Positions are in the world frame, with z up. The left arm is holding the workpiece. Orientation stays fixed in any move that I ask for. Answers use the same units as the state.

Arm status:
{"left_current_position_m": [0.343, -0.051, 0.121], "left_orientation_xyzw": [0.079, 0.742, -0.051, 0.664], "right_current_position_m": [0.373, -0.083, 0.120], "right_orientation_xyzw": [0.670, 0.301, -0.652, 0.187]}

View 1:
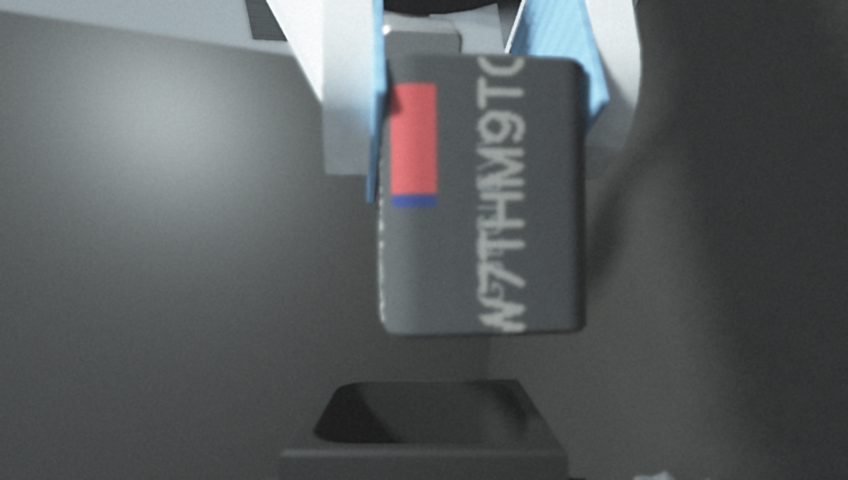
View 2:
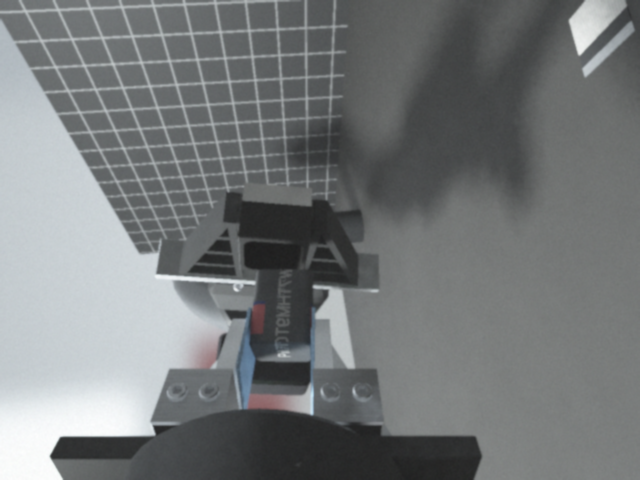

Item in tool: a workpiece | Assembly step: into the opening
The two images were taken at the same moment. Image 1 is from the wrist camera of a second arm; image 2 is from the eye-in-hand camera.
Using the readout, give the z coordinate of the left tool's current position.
0.121 m
